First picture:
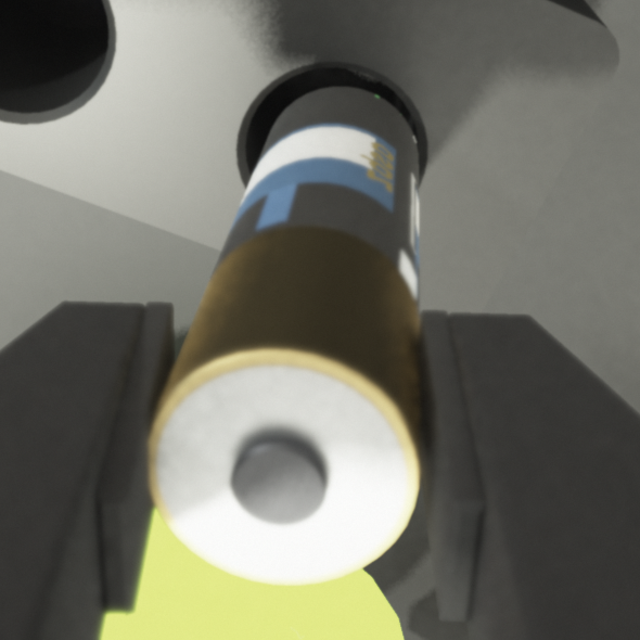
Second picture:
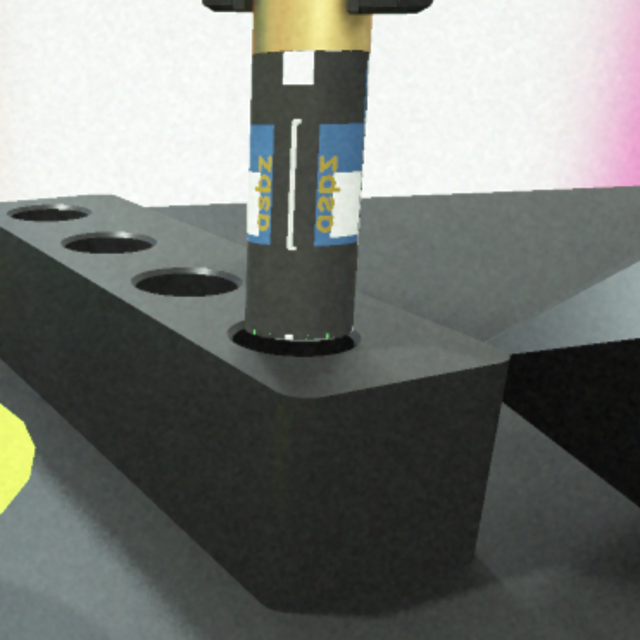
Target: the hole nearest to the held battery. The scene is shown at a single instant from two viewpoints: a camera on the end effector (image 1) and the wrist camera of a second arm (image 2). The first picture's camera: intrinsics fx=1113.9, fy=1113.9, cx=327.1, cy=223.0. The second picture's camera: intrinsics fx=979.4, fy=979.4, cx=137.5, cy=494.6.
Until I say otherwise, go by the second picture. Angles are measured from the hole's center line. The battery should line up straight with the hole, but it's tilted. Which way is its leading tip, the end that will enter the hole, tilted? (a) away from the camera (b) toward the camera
b
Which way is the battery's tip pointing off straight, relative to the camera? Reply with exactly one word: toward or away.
toward
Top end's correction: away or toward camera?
toward
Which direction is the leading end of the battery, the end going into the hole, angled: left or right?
right
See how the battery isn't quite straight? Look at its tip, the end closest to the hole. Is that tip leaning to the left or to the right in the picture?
Right
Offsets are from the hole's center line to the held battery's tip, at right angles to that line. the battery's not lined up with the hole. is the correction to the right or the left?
to the left
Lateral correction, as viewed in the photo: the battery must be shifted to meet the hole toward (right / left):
Left
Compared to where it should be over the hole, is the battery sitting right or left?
right
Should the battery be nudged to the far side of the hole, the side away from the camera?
Yes
